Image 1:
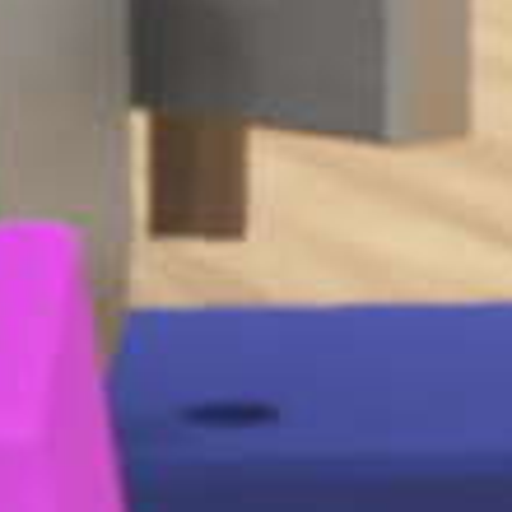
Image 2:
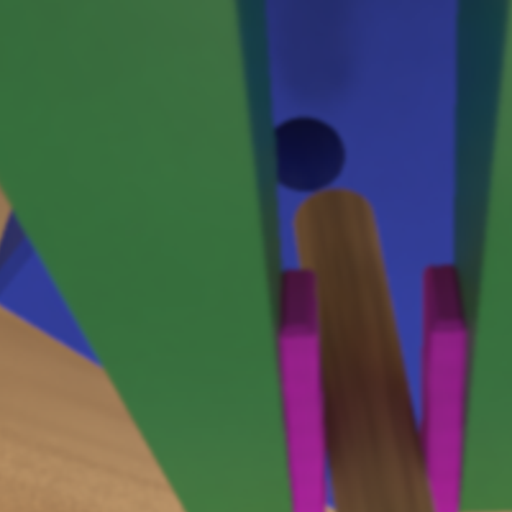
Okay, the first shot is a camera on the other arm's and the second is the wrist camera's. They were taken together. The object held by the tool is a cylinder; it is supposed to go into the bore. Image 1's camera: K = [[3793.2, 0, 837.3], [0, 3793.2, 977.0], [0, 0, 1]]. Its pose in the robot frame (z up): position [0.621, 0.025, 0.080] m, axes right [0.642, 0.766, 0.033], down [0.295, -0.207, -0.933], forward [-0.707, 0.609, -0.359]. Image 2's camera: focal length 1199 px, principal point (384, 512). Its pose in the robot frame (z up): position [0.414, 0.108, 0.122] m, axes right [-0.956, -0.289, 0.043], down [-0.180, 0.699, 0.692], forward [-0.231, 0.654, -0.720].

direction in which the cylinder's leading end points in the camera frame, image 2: [-0.14, -0.79, 0.60]

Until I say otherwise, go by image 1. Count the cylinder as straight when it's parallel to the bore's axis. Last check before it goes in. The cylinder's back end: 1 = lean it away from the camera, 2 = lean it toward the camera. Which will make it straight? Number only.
2

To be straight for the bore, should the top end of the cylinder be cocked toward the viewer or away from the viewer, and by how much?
Toward the viewer, 10°
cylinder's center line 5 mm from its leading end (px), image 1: (197, 164)
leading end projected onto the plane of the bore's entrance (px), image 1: (201, 408)
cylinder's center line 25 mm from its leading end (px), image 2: (374, 451)
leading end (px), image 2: (334, 221)
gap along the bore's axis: 11 mm
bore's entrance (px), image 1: (228, 414)
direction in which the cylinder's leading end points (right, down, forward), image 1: [-0.04, 0.98, 0.18]
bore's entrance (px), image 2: (304, 155)
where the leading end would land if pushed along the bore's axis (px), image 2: (332, 155)

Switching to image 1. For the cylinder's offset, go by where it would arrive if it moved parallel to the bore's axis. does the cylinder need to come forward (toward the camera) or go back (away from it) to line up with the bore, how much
forward, 2 mm

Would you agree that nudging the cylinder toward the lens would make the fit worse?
No
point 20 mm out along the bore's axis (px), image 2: (303, 278)
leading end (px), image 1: (196, 240)
